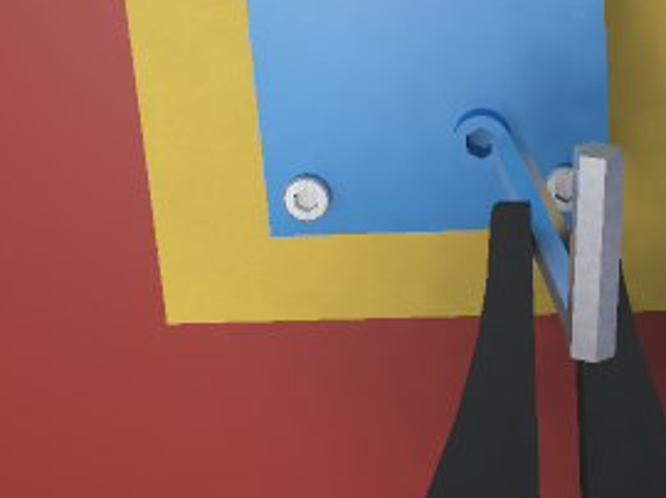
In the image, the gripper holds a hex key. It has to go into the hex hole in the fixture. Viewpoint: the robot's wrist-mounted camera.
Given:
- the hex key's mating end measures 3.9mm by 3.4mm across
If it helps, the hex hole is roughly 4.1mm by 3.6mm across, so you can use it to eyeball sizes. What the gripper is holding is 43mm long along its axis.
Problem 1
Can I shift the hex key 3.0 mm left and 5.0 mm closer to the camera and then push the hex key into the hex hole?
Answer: No. That move goes the wrong way. Swing the hex key's rear end 10 deg left, pivoting on its tip. Turn it 4 deg counterclockwise, as seen from its rear end. Shift the hex key 3.0 mm left and 5.0 mm farther from the camera. Then slide it straight in.

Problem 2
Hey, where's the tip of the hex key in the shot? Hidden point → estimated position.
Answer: [507, 147]

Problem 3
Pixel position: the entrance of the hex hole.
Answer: [481, 143]

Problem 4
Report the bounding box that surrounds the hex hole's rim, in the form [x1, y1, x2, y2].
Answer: [466, 128, 496, 158]

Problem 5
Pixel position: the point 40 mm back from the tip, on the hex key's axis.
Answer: [588, 321]

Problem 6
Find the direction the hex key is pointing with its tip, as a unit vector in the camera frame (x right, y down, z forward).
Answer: [-0.09, -0.27, 0.96]

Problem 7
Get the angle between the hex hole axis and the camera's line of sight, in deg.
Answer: 18 deg

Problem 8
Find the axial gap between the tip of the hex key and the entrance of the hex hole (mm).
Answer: 16.0 mm

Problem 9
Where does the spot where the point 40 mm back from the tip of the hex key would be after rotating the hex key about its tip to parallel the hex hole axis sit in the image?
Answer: [496, 306]

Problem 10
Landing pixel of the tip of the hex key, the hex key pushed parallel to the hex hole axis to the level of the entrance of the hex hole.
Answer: [510, 107]

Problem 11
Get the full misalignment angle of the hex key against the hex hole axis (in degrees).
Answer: 10 deg
